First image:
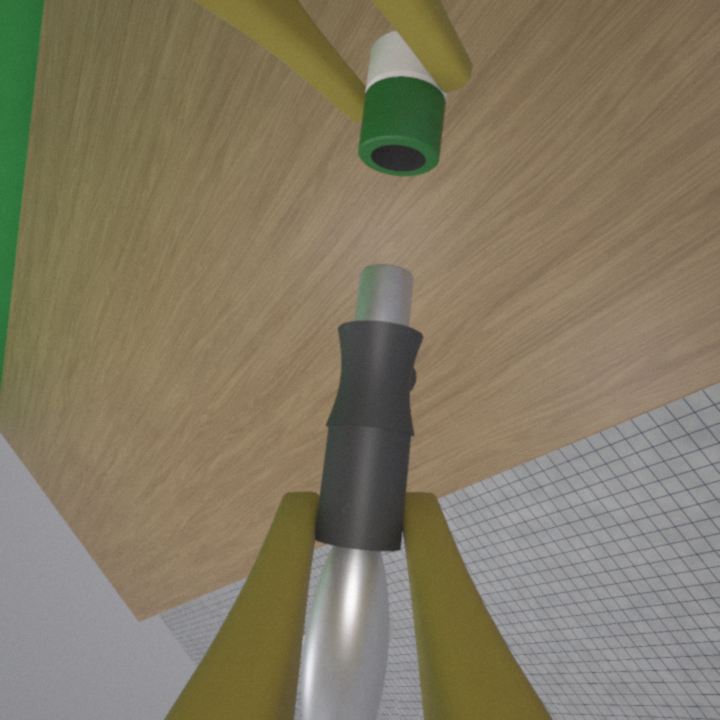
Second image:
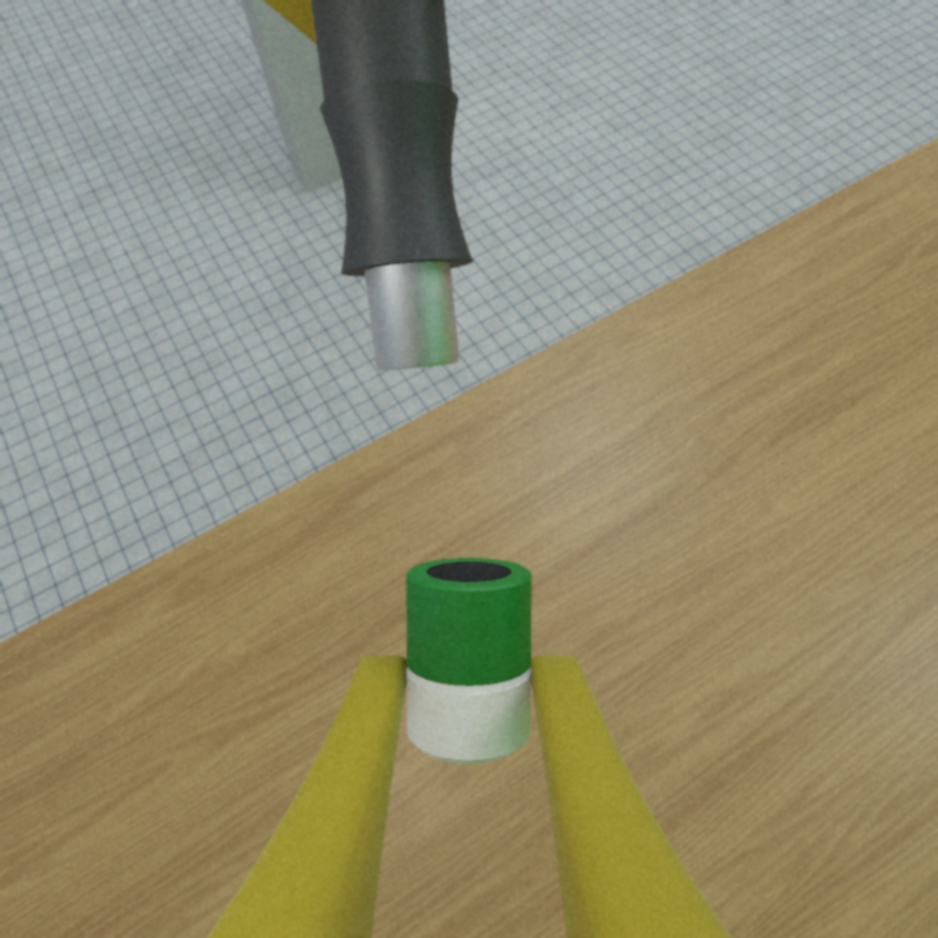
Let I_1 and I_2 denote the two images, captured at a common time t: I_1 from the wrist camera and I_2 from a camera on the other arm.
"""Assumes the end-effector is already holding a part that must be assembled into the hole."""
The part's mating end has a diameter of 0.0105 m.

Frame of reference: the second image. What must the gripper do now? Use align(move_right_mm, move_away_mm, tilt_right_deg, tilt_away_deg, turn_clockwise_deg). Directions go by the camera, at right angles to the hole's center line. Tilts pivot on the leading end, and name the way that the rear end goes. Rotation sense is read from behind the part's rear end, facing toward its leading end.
align(6.6, 6.9, 6, 6, 0)
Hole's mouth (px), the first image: (398, 158)
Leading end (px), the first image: (386, 274)
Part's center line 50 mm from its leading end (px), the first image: (357, 546)
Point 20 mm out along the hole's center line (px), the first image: (387, 248)
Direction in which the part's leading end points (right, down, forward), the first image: [0.11, -0.97, 0.22]
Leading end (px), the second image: (418, 366)
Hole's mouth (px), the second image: (469, 571)
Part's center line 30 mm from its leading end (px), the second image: (390, 107)
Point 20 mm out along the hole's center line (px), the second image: (469, 428)
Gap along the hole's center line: 28.0 mm
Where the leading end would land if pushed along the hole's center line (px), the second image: (419, 584)
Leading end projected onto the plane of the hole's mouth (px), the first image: (403, 136)

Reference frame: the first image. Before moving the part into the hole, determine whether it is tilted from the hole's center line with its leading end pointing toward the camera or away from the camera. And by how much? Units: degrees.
Away, 8 degrees

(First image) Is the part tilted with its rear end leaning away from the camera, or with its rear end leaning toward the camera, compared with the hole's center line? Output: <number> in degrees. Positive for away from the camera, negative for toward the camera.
-8

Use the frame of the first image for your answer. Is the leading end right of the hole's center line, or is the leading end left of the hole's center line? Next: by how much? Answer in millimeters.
Right, 0.6 mm

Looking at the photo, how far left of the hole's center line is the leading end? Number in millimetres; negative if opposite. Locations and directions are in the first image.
-0.6
